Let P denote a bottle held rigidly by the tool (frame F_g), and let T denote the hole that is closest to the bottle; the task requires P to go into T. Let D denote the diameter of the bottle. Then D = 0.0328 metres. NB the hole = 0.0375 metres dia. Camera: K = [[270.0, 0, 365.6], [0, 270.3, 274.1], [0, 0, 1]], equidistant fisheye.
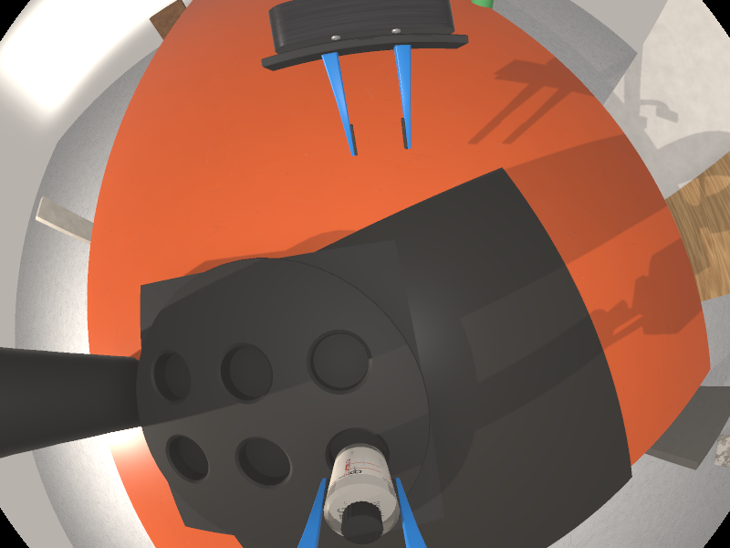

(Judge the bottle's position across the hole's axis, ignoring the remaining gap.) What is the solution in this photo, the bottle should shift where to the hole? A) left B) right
A

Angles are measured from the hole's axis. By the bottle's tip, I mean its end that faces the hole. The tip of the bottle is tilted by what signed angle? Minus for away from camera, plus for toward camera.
-3°

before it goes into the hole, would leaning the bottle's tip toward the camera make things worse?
no

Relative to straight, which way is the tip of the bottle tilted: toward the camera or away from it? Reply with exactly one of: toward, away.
away

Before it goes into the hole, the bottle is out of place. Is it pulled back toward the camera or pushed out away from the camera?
Pushed out

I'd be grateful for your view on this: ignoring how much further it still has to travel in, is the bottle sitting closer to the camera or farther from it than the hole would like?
farther

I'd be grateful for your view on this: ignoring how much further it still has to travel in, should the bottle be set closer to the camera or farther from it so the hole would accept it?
closer
